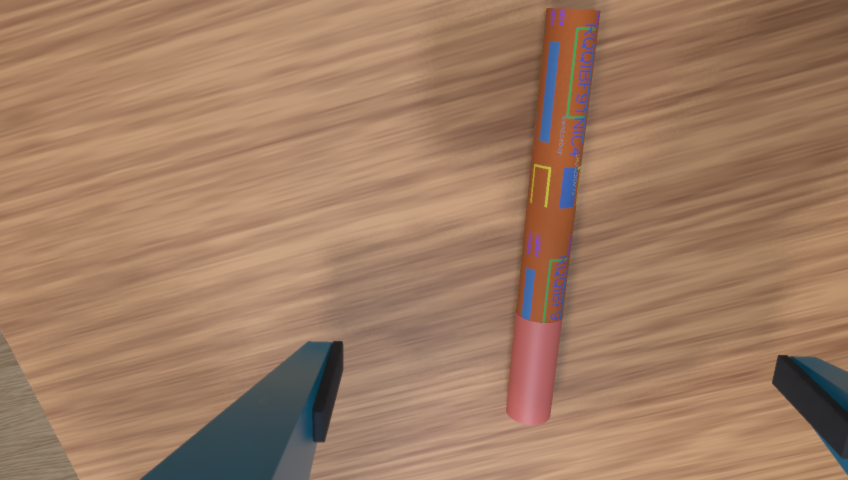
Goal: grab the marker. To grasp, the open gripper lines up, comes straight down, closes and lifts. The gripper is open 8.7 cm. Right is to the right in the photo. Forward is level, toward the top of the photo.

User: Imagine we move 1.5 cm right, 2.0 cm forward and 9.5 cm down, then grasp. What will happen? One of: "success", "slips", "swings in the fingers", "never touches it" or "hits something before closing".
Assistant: success

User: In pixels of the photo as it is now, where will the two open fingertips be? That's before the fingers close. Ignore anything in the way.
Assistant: [422, 161] and [687, 169]

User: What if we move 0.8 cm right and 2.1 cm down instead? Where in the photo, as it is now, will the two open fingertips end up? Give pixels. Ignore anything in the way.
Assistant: [390, 314] and [765, 325]

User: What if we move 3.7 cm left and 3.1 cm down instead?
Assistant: [208, 294] and [560, 305]

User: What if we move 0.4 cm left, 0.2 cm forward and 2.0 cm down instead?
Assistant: [336, 306] and [714, 318]

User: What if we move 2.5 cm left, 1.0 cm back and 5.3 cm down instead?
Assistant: [279, 296] and [587, 306]

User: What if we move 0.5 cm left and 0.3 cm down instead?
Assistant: [323, 347] and [742, 360]

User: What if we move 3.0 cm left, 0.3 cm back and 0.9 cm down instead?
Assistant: [212, 346] and [611, 359]
